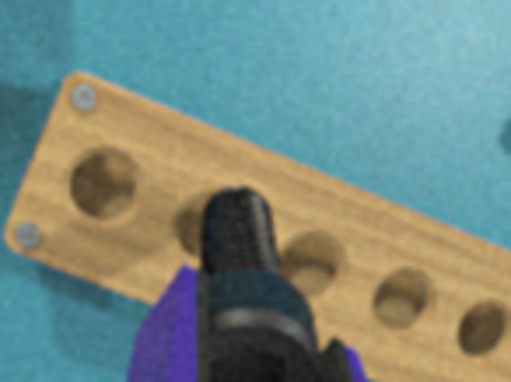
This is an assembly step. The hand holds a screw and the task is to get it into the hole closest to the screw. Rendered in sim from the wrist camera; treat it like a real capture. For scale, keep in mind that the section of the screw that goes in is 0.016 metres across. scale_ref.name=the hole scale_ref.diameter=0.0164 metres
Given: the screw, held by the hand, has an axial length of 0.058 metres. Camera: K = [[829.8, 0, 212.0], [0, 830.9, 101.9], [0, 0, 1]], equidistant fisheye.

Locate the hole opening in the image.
(210, 230)
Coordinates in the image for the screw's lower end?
(236, 216)
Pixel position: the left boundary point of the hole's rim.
(177, 232)
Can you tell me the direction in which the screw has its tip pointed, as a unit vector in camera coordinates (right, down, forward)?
[0.00, -0.32, 0.95]
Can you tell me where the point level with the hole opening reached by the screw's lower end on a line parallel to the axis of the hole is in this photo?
(218, 201)
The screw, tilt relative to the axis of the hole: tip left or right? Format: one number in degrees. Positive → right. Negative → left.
+10
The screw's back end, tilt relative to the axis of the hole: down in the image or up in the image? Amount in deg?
down, 17°
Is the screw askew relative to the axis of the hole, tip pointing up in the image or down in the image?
up
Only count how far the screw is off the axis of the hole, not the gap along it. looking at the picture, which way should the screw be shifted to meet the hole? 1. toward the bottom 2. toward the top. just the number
1
